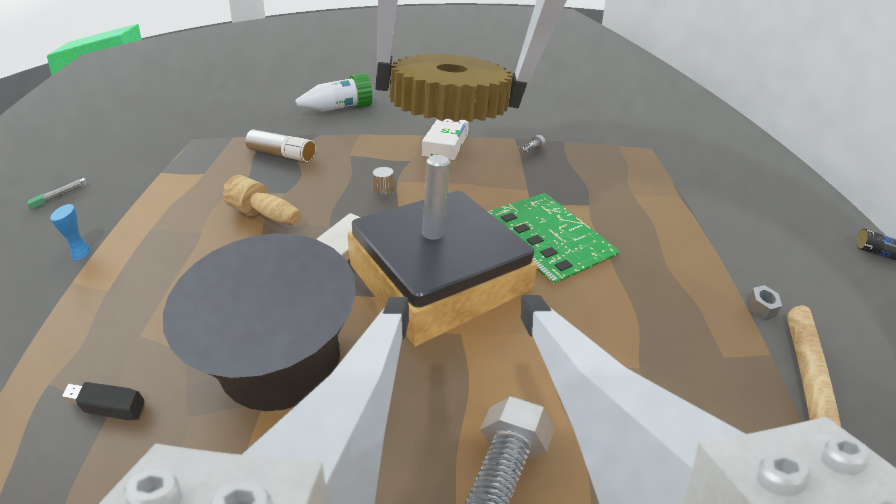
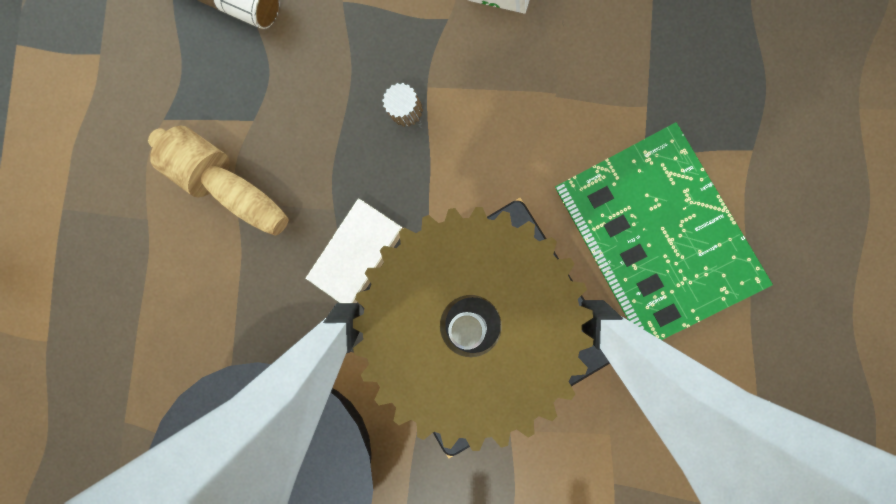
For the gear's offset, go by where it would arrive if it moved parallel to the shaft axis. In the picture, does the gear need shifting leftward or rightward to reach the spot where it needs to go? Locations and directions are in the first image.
It needs shifting leftward.

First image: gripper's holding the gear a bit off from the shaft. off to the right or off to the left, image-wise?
to the right

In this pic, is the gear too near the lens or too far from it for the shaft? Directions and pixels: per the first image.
Too far

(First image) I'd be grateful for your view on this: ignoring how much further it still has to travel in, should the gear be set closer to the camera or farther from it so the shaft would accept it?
closer

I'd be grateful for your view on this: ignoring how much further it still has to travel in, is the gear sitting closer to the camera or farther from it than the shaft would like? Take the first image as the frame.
farther
